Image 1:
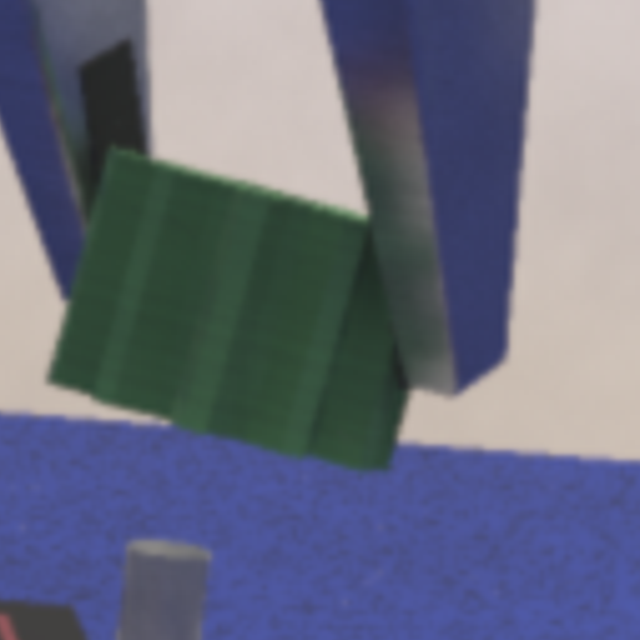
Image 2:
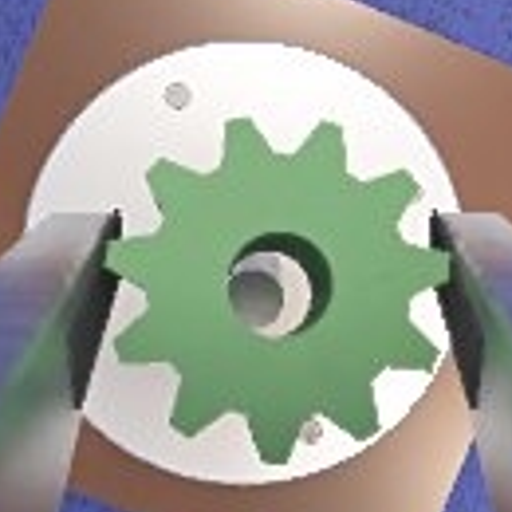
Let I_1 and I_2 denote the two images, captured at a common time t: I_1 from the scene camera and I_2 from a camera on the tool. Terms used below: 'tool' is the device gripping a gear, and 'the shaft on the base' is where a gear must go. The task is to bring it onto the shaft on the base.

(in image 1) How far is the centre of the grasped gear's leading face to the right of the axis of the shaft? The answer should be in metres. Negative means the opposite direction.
0.0030

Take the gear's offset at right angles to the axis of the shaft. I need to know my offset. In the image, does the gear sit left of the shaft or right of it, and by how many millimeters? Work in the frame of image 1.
Right of it, 3.0 mm

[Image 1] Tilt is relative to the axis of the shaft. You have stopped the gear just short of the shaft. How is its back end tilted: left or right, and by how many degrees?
Right, 9°

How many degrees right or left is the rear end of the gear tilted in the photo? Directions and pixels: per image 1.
9° right.

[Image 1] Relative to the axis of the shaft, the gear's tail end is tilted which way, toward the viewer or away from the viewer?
Away

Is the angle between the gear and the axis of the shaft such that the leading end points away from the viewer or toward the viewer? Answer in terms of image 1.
Toward

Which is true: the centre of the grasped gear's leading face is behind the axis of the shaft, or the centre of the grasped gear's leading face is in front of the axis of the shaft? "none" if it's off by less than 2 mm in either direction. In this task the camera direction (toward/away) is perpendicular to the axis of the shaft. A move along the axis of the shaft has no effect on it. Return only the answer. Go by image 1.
none
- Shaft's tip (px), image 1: (169, 548)
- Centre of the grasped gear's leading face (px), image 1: (215, 425)
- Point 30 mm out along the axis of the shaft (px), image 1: (204, 247)
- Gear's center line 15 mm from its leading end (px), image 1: (256, 277)
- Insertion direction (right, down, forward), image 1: [-0.10, 0.97, 0.23]
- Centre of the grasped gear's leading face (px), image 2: (267, 294)
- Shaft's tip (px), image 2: (252, 299)
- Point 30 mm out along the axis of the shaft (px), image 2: (246, 336)
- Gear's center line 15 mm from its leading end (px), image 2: (275, 288)
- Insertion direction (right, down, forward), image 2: [0.00, -0.03, 1.00]
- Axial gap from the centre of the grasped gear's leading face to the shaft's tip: 0.0127 m
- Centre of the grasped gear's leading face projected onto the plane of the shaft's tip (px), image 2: (268, 282)
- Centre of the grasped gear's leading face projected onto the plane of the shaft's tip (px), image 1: (200, 551)

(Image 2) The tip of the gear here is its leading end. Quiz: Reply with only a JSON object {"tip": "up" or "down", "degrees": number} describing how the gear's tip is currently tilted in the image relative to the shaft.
{"tip": "down", "degrees": 10}
